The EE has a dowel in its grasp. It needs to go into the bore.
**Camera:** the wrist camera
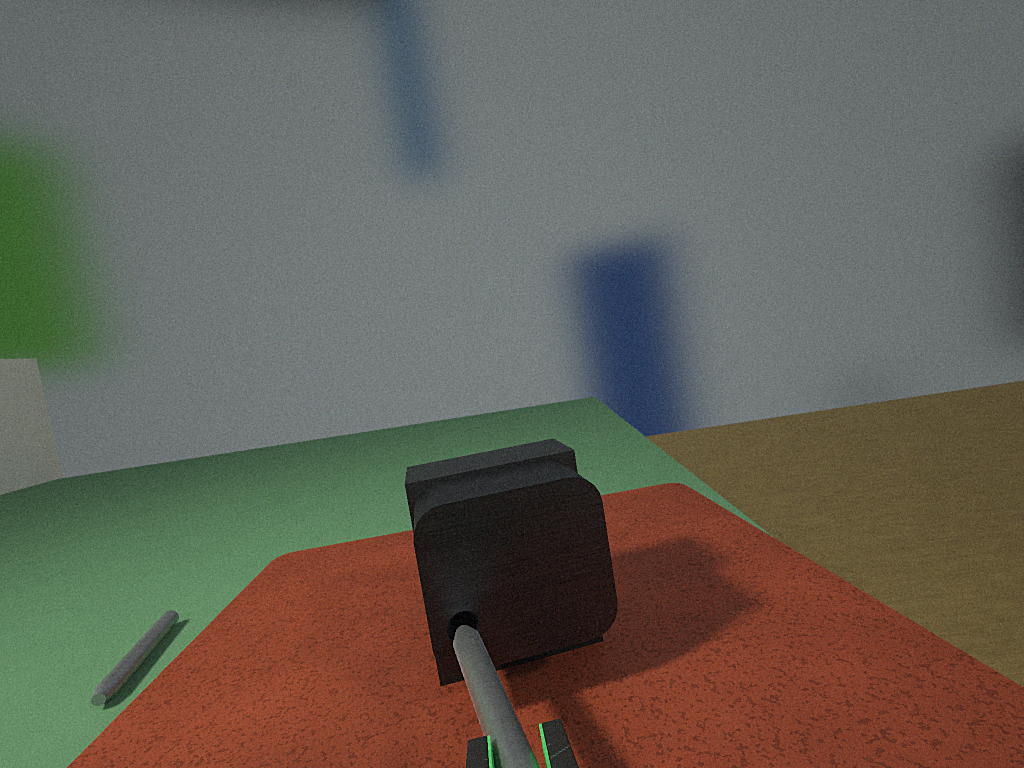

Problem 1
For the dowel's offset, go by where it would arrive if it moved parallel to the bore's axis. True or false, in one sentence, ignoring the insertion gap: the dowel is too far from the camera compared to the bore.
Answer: True, it is too far from the camera.

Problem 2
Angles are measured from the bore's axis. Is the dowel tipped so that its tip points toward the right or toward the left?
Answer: Its tip points toward the left.

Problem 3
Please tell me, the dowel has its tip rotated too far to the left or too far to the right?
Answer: Too far to the left.
